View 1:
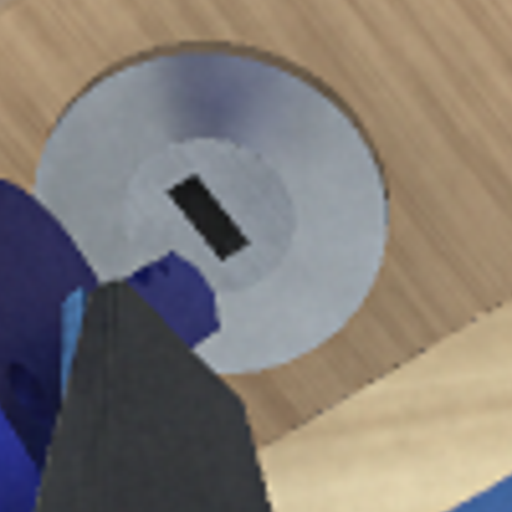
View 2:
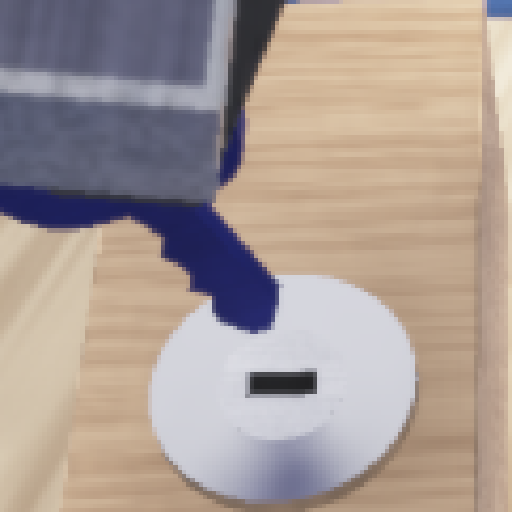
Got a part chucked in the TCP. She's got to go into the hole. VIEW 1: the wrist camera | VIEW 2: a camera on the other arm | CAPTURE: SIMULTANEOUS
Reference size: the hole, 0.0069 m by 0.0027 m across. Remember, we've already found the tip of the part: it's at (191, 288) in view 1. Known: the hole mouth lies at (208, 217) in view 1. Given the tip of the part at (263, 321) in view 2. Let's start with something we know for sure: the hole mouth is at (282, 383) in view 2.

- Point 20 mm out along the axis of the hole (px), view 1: (178, 348)
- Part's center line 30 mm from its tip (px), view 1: (58, 374)
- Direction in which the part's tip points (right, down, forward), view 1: [0.27, -0.06, 0.96]
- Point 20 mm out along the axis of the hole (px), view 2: (246, 265)
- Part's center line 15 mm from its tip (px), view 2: (180, 229)
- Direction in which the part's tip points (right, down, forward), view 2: [0.40, 0.55, 0.73]
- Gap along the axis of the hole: 11 mm
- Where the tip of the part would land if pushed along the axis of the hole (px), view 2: (282, 384)
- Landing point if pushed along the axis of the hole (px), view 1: (207, 218)
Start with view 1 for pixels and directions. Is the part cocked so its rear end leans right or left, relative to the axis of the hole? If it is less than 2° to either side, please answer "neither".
Left
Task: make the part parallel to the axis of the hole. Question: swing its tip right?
No
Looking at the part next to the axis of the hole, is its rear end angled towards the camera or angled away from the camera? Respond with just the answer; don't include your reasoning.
Towards
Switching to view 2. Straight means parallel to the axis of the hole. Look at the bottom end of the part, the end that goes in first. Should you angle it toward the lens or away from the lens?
away
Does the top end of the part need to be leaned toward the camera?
Yes
